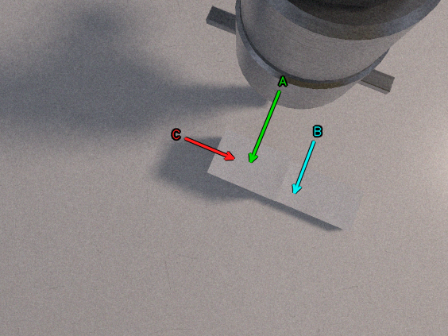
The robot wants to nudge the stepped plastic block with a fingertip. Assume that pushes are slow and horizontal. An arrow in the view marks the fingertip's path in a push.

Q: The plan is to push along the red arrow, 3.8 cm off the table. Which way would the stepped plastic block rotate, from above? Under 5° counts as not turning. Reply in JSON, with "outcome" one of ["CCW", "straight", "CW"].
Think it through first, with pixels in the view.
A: The push goes from (185, 138) to (232, 158).
In the view, it goes mostly right.
The center of mass is at (268, 174).
The push's line passes through the center of mass.
Pushing right, through the center of mass, slides it with almost no turn.
Answer: {"outcome": "straight"}
